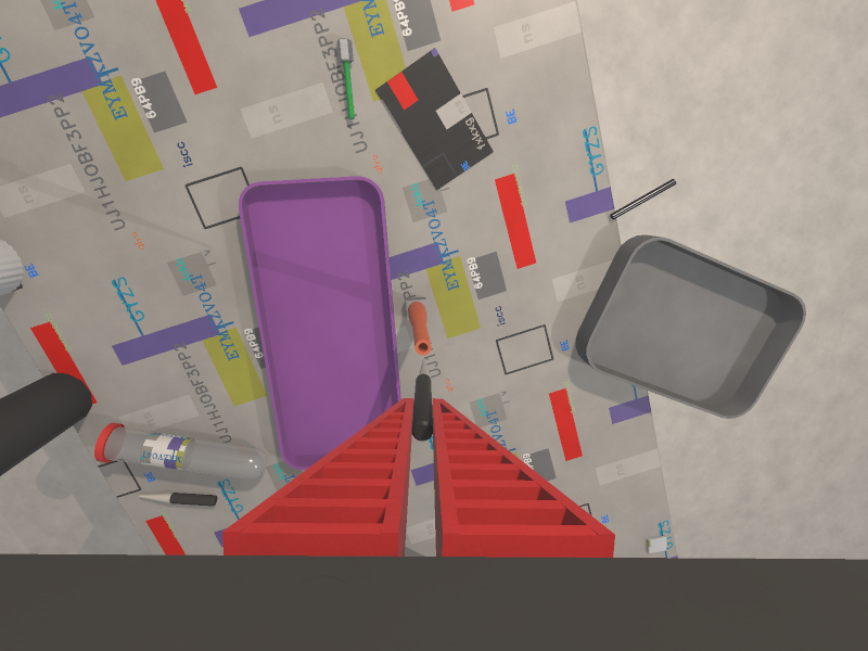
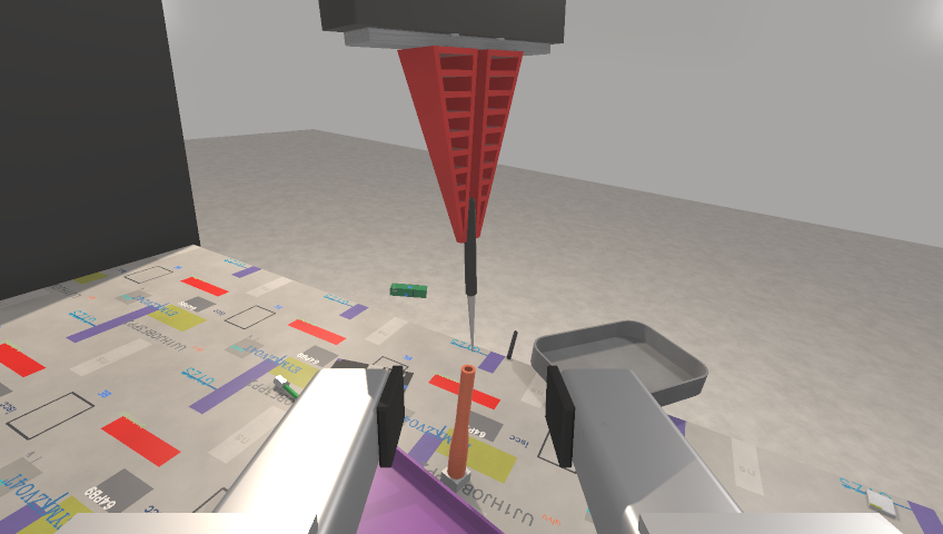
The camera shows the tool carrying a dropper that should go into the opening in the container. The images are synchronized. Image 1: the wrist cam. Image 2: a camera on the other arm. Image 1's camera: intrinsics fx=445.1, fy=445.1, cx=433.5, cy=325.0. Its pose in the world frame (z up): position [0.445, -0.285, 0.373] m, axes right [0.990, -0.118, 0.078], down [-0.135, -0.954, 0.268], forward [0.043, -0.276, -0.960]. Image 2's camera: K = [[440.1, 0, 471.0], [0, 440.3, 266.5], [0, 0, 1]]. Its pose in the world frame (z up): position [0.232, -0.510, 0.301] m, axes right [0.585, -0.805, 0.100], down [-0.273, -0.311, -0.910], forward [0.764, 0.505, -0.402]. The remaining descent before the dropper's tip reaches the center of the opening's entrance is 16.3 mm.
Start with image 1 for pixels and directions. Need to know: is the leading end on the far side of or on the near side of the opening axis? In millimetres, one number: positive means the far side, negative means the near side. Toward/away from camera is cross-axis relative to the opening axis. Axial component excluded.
2.1

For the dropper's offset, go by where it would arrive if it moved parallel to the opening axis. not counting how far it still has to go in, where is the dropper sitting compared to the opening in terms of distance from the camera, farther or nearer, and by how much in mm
farther, 2.1 mm

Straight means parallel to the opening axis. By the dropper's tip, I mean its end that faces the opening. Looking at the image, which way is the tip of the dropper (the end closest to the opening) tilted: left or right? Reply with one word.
right

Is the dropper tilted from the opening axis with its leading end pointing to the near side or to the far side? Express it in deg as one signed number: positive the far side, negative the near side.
7
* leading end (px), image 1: (423, 359)
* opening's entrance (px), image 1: (423, 347)
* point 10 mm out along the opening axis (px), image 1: (424, 352)
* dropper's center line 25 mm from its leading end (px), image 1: (423, 371)
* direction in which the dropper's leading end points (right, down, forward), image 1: [-0.02, -0.16, 0.99]
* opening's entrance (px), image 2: (468, 368)
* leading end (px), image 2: (472, 351)
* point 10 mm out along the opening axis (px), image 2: (469, 357)
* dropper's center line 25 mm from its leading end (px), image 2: (471, 319)
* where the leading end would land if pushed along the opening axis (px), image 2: (470, 370)
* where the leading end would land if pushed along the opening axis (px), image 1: (422, 350)
